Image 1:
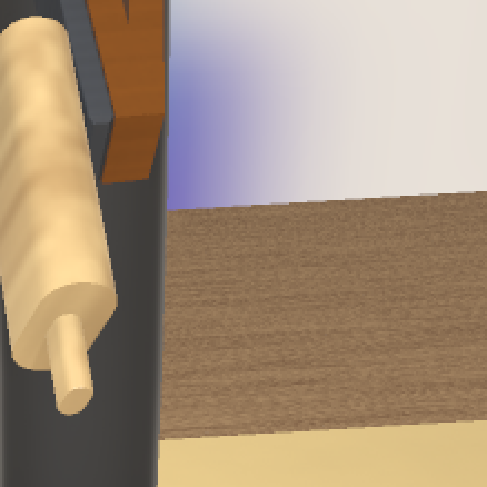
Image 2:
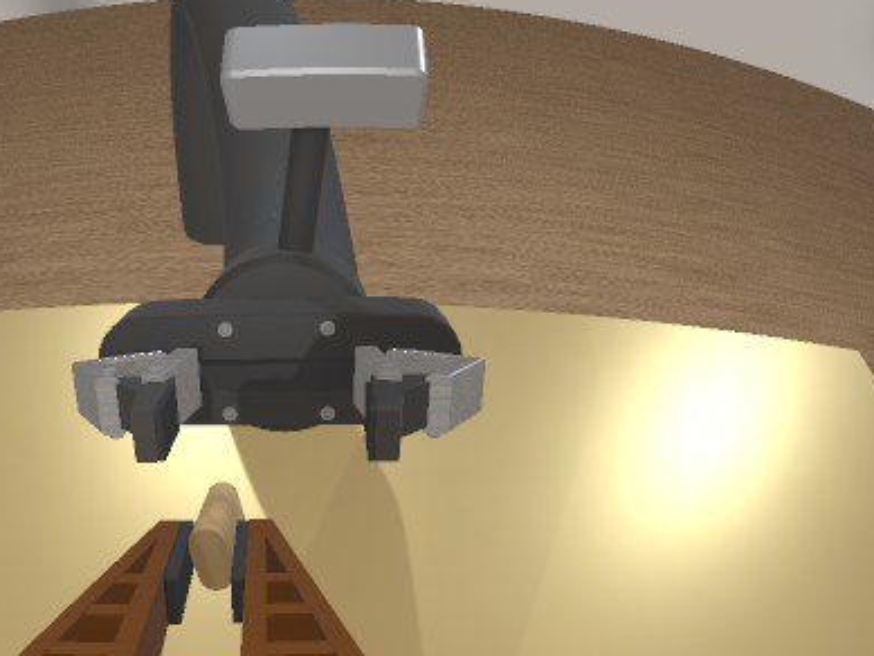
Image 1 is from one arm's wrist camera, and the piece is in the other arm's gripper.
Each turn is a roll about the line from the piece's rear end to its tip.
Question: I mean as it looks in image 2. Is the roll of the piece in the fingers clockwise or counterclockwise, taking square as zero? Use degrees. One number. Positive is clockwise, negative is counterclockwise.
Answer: -15.4

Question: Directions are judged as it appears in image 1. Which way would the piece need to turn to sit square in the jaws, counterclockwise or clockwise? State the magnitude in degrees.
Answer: Counterclockwise, 15.4 deg

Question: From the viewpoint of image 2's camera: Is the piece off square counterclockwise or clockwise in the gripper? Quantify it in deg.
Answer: Counterclockwise, 15.4 deg

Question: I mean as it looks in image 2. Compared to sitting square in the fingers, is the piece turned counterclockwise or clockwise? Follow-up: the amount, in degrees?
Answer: Counterclockwise, 15.4 deg
